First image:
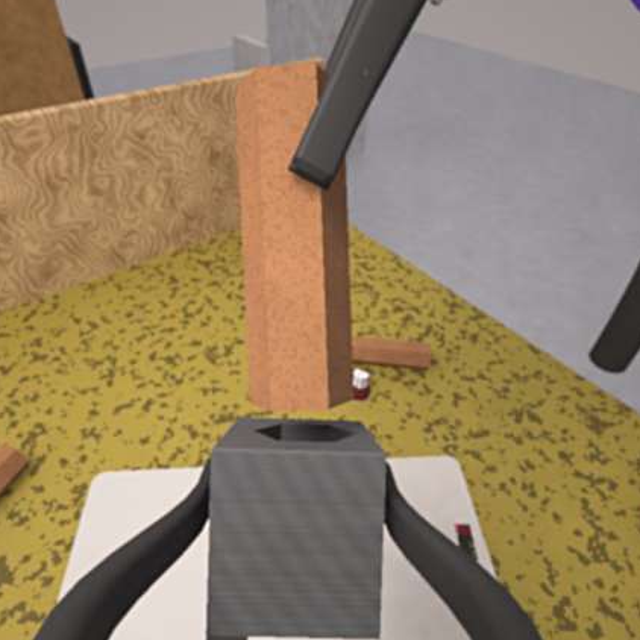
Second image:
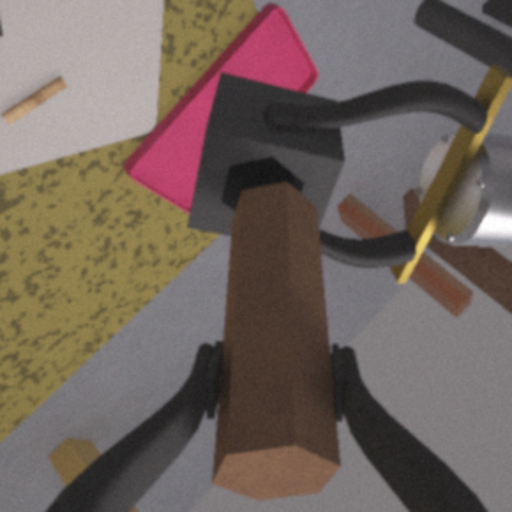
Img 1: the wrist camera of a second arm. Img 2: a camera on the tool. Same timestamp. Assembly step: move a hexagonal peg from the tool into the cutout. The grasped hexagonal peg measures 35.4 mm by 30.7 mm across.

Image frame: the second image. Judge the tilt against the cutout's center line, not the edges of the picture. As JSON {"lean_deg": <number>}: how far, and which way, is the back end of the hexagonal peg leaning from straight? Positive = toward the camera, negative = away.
{"lean_deg": -4.5}
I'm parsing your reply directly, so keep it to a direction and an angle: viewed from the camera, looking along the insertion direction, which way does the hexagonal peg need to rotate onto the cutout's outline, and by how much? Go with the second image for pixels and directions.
counterclockwise 2.3°
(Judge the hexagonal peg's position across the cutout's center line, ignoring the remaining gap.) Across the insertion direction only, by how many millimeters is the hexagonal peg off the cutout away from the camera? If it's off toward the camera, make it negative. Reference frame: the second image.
+2.6 mm
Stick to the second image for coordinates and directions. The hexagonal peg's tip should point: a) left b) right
b
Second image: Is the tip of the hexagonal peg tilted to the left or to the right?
The tip is tilted to the left.
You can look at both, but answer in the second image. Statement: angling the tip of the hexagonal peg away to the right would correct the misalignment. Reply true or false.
true
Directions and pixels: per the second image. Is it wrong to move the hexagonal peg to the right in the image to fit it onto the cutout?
Yes
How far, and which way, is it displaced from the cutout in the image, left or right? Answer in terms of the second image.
5.4 mm right
